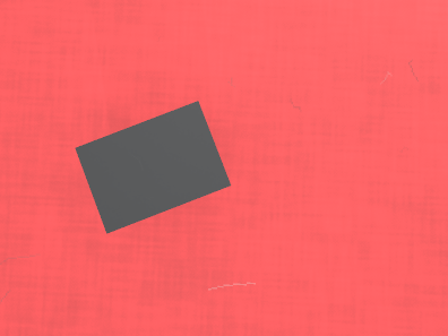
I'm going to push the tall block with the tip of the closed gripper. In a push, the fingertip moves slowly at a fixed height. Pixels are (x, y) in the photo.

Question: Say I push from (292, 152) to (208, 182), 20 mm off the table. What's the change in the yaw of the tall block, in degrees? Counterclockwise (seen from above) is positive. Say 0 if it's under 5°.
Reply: -17
